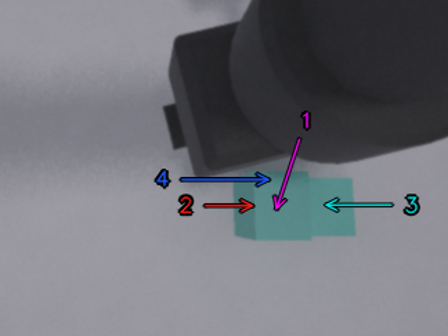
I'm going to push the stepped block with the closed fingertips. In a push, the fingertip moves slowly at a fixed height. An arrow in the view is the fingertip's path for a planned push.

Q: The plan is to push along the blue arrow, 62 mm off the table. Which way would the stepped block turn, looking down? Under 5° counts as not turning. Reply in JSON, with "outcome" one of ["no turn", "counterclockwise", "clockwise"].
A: {"outcome": "clockwise"}
